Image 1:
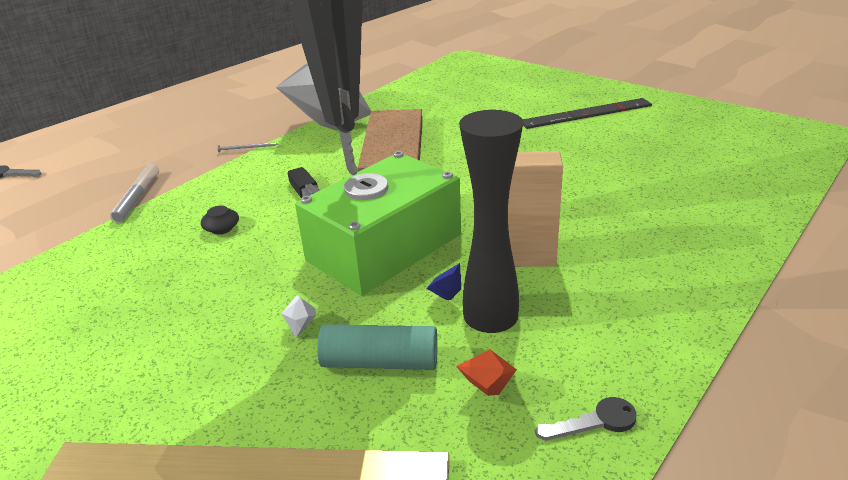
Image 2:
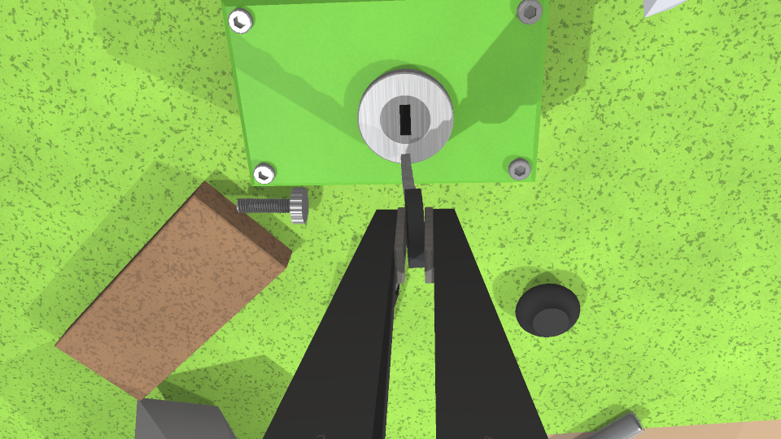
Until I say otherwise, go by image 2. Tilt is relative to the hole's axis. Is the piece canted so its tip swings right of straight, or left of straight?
Left

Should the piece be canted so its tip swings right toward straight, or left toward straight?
Right

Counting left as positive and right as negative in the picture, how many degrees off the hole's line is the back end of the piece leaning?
-5°

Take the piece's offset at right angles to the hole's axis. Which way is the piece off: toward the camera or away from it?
Away from the camera, 11.8 mm.

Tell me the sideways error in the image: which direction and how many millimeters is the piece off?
Right, 1.1 mm
